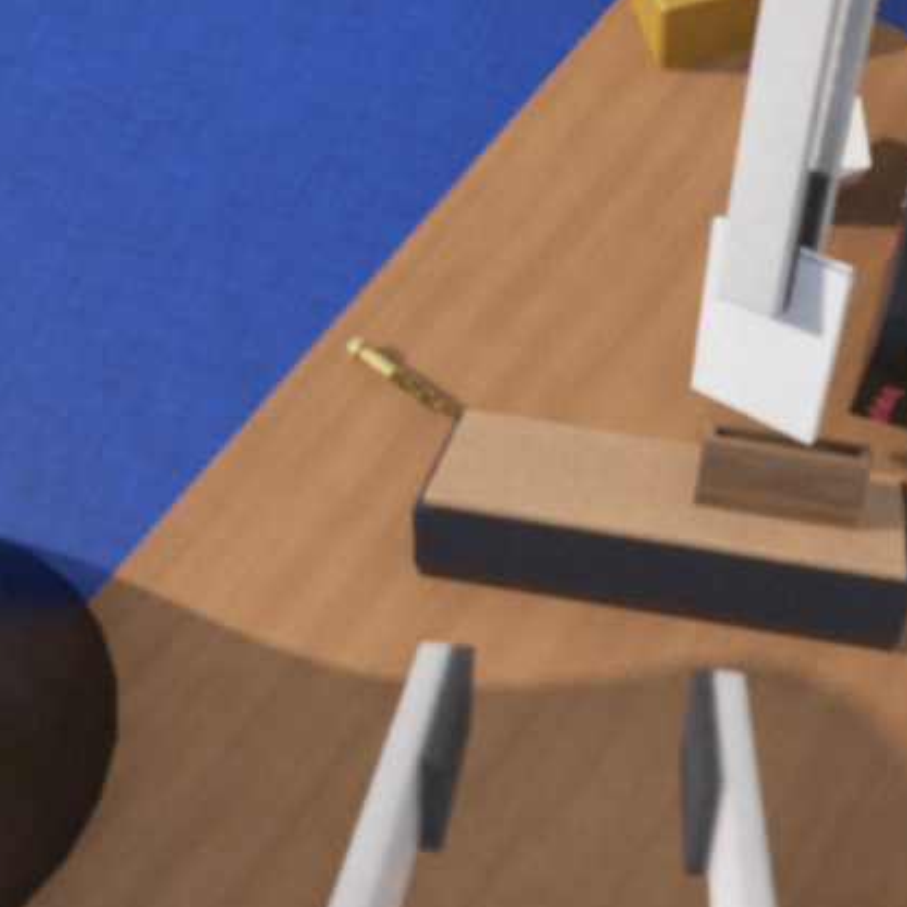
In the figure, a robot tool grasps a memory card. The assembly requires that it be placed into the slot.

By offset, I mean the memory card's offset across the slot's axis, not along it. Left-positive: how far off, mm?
6.9 mm
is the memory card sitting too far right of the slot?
no
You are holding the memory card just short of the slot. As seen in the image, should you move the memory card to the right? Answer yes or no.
Yes
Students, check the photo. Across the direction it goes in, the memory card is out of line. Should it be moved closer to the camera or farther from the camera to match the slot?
Closer
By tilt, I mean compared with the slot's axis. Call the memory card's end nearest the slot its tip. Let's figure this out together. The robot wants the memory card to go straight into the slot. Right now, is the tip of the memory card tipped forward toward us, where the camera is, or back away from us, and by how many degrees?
Back away from us, 6 degrees.
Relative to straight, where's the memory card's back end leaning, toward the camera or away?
It's leaning toward the camera.
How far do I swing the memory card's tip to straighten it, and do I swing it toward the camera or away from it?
6°, toward the camera
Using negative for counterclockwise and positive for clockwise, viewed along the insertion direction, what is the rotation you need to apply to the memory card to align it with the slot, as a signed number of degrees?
-28°
